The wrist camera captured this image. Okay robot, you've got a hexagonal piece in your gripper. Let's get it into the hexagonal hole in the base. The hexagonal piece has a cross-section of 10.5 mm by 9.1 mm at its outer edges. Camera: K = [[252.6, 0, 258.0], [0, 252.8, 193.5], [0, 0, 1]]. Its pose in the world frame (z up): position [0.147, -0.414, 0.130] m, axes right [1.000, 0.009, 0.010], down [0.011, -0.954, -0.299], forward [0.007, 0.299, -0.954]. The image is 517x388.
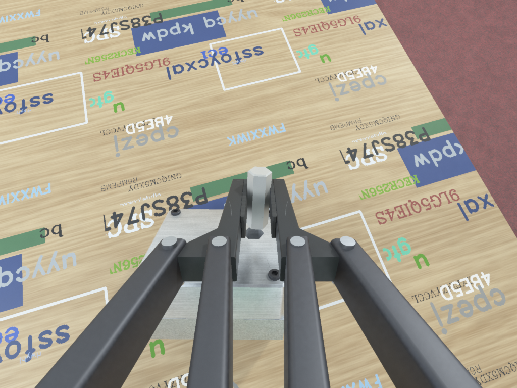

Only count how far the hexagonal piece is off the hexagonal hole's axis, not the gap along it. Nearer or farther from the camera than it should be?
nearer

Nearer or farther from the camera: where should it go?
farther

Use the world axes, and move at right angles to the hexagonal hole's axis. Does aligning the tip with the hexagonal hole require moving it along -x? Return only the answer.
Yes

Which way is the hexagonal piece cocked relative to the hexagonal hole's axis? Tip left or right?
Left

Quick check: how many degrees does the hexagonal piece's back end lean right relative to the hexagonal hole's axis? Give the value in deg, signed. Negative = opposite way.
2

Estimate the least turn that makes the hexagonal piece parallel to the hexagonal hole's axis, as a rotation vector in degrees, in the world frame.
[0, -2, 1]
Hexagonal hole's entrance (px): (253, 233)
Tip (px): (256, 224)
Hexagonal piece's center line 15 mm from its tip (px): (258, 197)
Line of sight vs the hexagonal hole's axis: 51 degrees
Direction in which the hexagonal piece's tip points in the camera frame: [-0.05, 0.86, 0.50]
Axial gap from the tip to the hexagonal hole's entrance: 11.9 mm
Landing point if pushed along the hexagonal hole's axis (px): (256, 243)
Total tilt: 2 degrees
